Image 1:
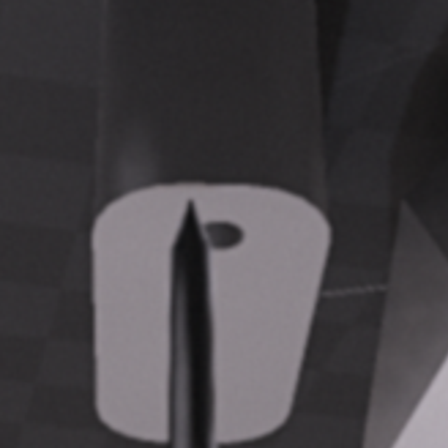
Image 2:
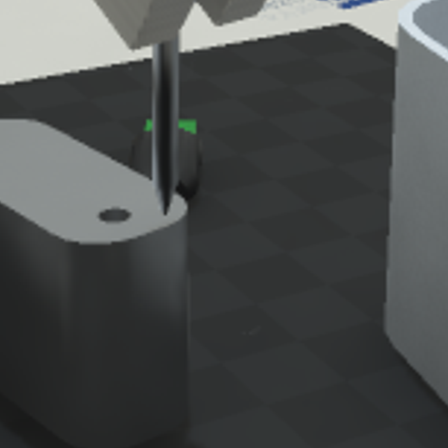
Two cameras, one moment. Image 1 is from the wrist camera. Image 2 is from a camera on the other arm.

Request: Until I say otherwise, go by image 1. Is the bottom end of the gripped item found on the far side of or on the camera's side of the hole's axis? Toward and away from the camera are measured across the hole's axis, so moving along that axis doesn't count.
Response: Camera's side
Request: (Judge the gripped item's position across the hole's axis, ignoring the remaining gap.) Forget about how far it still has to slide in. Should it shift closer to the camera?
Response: No
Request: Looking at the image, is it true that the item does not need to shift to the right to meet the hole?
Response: No
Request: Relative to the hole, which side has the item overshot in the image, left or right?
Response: Left
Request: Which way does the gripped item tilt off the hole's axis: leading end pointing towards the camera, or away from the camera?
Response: Away
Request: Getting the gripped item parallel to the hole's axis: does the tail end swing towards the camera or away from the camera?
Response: Away
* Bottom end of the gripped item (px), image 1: [190, 201]
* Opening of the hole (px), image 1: [218, 235]
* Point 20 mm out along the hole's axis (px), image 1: [220, 404]
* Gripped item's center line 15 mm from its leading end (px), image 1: [191, 329]
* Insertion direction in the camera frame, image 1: [0.00, -0.86, 0.51]
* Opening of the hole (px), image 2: [114, 215]
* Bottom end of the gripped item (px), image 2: [164, 214]
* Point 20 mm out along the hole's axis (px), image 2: [111, 103]
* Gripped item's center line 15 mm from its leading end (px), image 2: [165, 131]
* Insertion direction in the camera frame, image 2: [-0.01, 0.92, 0.40]
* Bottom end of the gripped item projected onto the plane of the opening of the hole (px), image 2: [164, 229]
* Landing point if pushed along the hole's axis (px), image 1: [190, 180]
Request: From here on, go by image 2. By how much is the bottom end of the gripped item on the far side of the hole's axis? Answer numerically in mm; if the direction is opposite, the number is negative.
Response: -5.6
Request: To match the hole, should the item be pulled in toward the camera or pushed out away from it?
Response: Pushed out
